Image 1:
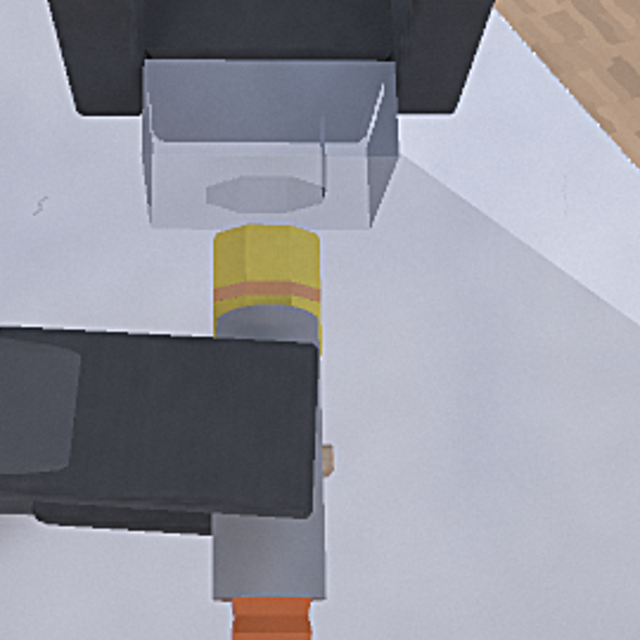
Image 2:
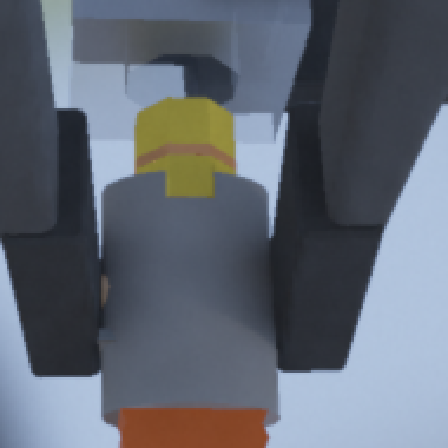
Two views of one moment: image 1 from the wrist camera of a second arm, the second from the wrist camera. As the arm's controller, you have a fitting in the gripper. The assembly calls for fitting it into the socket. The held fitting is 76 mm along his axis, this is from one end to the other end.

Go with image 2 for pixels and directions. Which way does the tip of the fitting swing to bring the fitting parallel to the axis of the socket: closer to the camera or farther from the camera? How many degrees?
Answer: 0 deg
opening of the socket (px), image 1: (265, 195)
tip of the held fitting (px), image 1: (265, 238)
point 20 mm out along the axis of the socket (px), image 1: (267, 397)
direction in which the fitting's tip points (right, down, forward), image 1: [0.00, -0.92, 0.40]
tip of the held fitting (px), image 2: (183, 122)
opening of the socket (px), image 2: (181, 85)
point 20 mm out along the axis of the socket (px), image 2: (186, 253)
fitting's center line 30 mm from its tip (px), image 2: (190, 386)
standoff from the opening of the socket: 4.5 mm
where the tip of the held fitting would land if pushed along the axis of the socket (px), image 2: (182, 85)
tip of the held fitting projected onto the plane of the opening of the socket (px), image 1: (265, 195)

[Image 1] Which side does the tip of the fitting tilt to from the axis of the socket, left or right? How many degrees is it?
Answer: 0 deg
